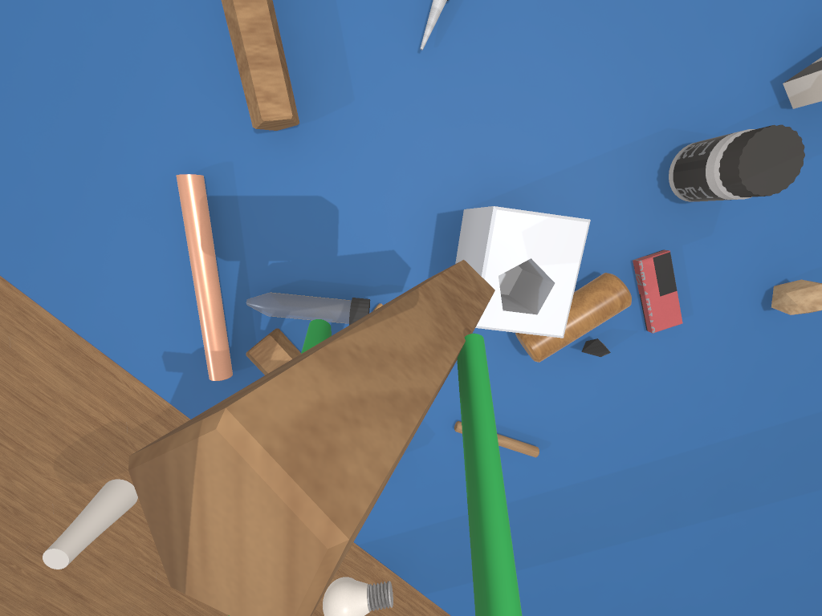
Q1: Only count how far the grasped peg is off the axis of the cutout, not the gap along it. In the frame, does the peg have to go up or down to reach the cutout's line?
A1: It has to go down in the frame.
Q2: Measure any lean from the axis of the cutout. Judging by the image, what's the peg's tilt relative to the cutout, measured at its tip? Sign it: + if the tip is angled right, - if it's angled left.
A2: 20°
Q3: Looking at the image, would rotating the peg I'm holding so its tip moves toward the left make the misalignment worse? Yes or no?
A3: No
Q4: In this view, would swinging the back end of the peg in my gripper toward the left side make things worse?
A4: Yes
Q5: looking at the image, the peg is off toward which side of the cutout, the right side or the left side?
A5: the left side
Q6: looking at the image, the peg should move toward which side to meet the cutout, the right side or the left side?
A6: the right side
